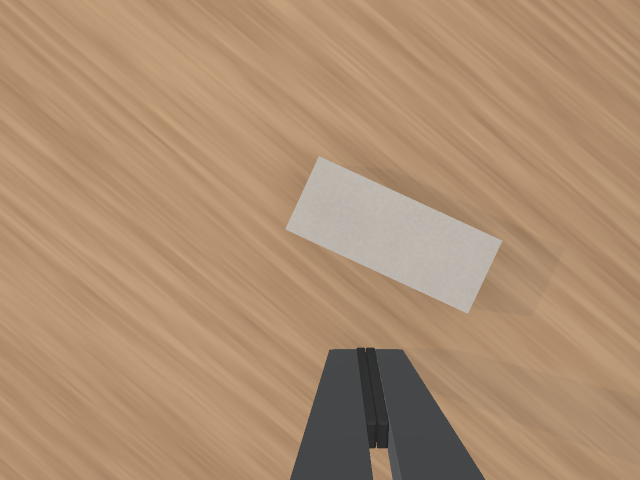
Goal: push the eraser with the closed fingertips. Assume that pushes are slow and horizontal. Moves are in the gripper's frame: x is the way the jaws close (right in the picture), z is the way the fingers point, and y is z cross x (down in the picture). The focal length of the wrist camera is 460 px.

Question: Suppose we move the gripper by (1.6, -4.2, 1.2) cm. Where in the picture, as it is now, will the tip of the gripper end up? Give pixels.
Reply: (425, 191)

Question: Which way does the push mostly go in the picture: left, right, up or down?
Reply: up

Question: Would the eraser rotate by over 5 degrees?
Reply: Yes
